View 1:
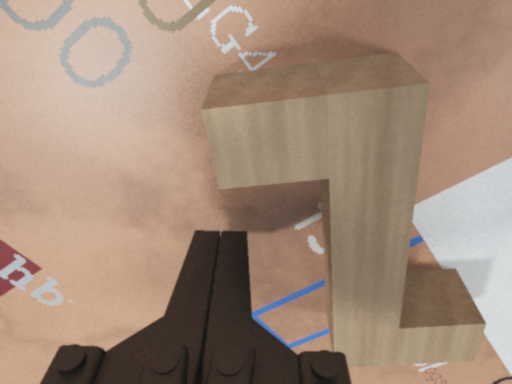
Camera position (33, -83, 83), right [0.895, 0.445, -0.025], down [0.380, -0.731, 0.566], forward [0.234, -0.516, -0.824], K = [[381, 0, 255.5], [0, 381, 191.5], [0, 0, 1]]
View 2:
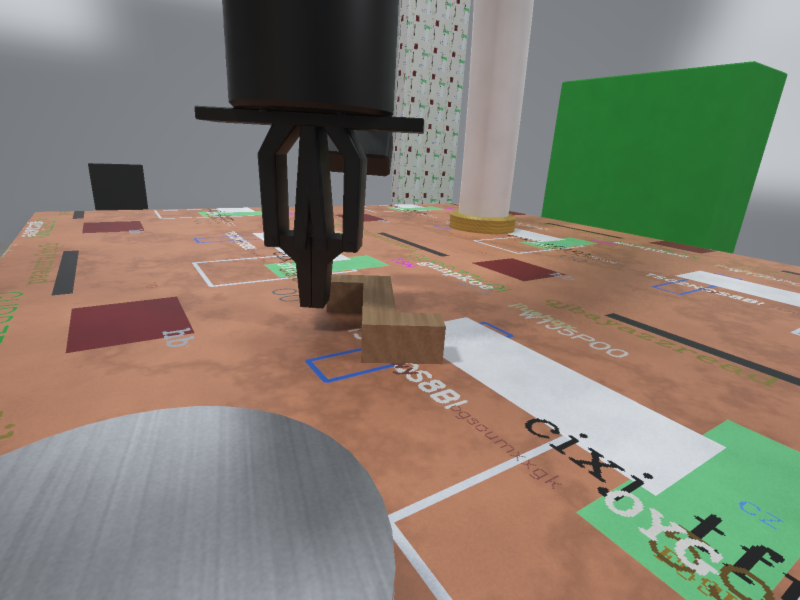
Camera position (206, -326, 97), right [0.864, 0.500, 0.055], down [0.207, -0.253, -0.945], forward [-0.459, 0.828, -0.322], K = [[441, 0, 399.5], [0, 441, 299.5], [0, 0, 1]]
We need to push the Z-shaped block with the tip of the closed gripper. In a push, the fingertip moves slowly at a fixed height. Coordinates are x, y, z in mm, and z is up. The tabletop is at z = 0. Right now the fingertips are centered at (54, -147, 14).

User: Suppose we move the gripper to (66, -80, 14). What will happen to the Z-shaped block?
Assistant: It slides, and turns clockwise by about 40° (seen from above).

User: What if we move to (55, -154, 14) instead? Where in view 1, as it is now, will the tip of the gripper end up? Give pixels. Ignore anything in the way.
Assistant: (216, 275)
